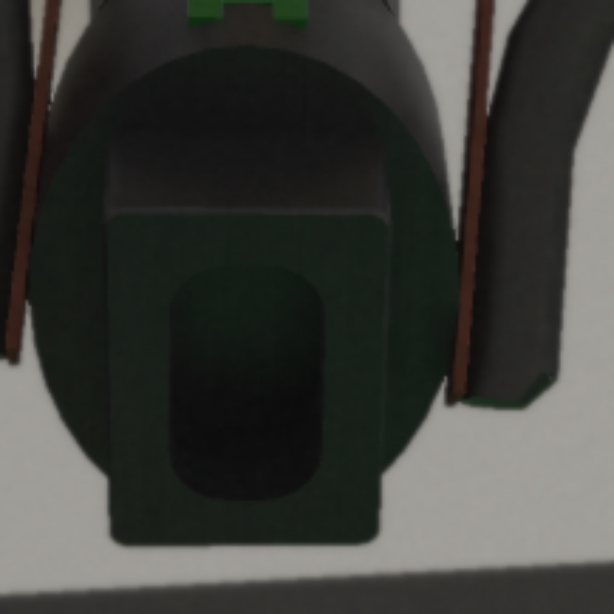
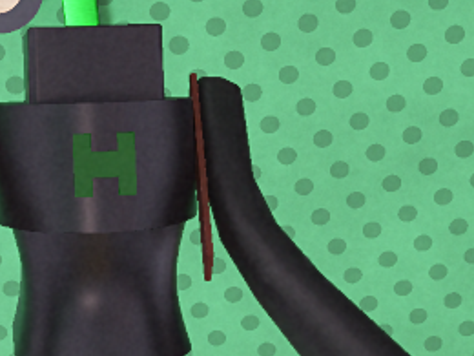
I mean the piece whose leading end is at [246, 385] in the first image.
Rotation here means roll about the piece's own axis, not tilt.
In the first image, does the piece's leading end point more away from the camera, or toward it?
toward

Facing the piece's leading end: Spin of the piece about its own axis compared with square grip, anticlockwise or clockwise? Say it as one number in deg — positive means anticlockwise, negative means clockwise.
5
